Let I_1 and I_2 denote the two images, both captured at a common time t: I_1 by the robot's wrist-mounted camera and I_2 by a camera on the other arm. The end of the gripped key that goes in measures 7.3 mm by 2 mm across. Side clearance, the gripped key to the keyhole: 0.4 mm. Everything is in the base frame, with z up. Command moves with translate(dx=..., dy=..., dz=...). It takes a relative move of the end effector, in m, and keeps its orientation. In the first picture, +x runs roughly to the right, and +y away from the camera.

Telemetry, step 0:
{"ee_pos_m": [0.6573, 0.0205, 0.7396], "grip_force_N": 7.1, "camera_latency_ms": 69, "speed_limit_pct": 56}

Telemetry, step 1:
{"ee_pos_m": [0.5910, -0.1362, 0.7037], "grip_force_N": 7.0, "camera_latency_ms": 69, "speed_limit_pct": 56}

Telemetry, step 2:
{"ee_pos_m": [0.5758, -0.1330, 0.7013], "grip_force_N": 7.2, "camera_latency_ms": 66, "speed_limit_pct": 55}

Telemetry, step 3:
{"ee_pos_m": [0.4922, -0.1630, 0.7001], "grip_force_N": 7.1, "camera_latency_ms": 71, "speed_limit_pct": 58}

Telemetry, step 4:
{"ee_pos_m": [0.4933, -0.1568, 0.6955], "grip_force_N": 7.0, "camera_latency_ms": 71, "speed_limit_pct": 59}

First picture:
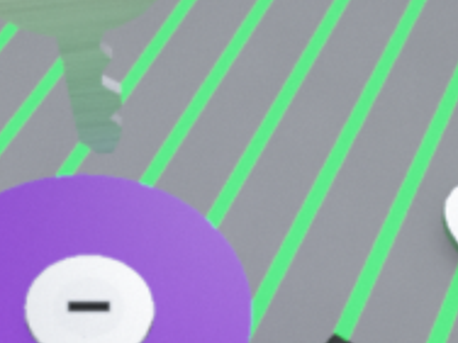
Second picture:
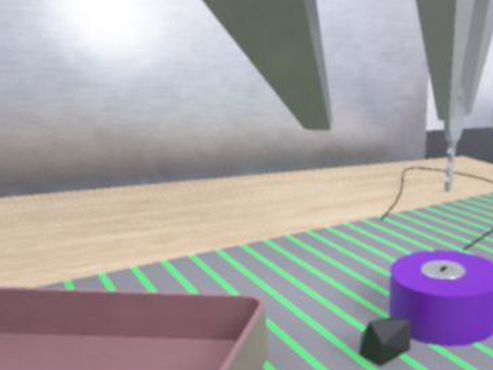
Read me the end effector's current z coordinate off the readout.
0.6955

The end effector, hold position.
translate(dx=0.0000, dy=0.0000, dz=0.0000)

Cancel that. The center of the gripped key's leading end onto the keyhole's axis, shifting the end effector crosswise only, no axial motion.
translate(dx=-0.0019, dy=0.0001, dz=0.0000)

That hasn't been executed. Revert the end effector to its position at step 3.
translate(dx=-0.0011, dy=-0.0062, dz=0.0046)
